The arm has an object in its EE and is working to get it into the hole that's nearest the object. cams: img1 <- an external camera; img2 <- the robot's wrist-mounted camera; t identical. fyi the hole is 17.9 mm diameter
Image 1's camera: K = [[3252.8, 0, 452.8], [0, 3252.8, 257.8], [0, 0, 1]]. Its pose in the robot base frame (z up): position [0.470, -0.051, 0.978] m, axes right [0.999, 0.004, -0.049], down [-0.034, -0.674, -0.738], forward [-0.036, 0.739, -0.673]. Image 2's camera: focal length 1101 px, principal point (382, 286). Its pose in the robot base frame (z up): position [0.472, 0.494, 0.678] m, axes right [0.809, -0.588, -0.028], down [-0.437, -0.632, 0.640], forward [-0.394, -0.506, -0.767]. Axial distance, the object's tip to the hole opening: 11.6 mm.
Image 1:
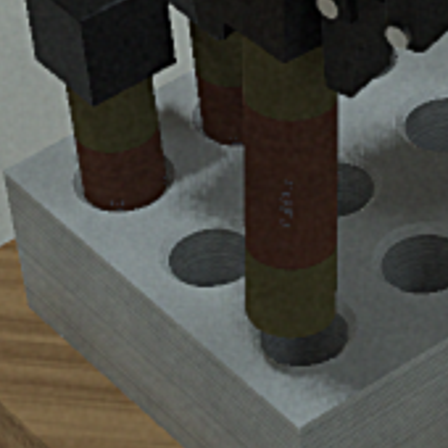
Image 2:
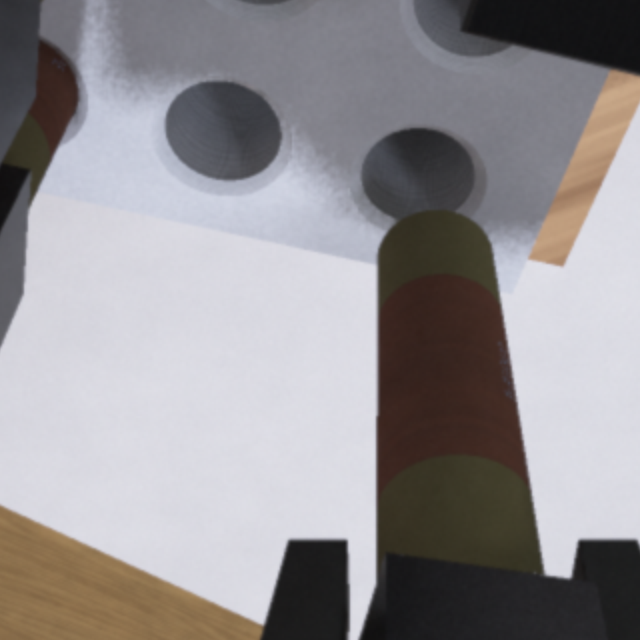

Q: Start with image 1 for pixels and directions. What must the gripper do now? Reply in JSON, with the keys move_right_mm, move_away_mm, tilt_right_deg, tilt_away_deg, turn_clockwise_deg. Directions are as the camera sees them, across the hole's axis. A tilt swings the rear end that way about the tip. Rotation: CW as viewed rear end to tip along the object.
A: {"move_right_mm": 2.0, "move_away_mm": 6.3, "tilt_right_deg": -5, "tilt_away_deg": -3, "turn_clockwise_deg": 0}
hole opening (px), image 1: (303, 328)
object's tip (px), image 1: (290, 308)
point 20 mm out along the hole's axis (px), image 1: (295, 253)
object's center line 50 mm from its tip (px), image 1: (291, 100)
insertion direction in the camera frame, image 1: [0.05, 0.74, 0.67]
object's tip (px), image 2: (435, 260)
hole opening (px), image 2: (417, 183)
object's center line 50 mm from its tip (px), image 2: (454, 500)
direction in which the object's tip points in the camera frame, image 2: [0.00, -0.56, 0.83]
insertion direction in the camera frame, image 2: [0.03, -0.64, 0.77]
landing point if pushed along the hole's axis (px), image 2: (434, 214)
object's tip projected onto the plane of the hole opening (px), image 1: (295, 351)
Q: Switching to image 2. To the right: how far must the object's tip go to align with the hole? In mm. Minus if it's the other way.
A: -2.6
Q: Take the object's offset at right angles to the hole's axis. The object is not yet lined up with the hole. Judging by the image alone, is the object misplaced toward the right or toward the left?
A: Toward the right
